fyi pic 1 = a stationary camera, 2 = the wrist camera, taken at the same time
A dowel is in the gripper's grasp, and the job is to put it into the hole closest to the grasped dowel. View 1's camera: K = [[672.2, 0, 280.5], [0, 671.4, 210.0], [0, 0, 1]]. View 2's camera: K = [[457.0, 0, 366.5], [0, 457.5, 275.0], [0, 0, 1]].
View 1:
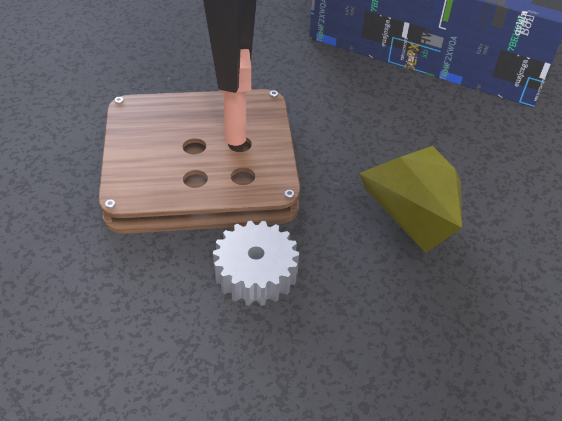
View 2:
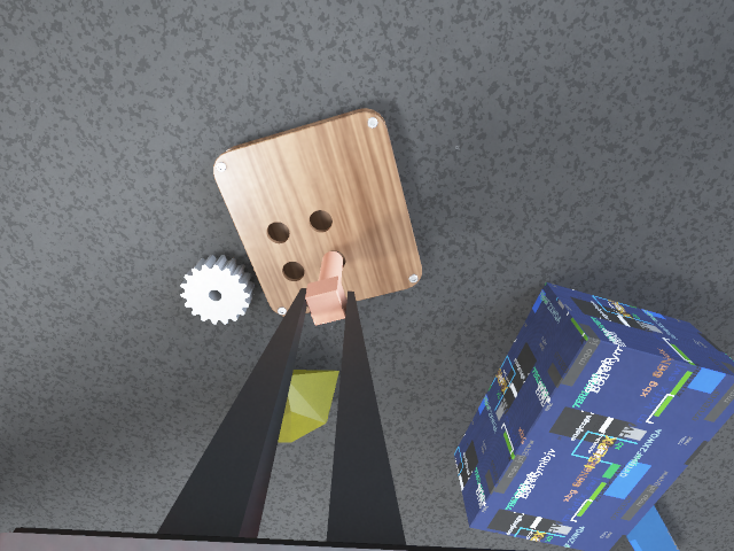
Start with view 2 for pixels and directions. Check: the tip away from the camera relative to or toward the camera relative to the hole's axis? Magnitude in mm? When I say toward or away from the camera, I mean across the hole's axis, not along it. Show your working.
View 2: tip at (332, 259), hole at (334, 261)
View 1: tip at (235, 140), hole at (239, 144)
Let g be the gap along the axis, d the offset away from view 2's camera, and s the offset to the right in view 2
s ≈ -0.8 mm
In view 2 it looks -0.6 mm out along the axis: 0.43 g + 0.91 d = -0.6
In view 1 it looks 1.7 mm out along the axis: 0.73 g - 0.26 d + 0.62 s = 1.7
Solving: g = 2.4 mm, d = -1.8 mm
Final answer: toward, 1.8 mm

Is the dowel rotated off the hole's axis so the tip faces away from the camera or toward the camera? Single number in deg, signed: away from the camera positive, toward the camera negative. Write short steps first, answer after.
If it were straight, the dowel would be seen about 25° from end-on
It's seen about 25° from end-on
Its tail end leans 25 - 25 = 0°
Final answer: 0
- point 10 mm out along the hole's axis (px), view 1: (239, 128)
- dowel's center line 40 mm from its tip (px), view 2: (327, 300)
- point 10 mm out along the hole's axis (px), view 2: (332, 269)
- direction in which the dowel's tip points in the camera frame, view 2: [-0.01, -0.45, 0.89]
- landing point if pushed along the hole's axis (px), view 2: (333, 257)
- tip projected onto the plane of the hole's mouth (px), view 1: (235, 144)
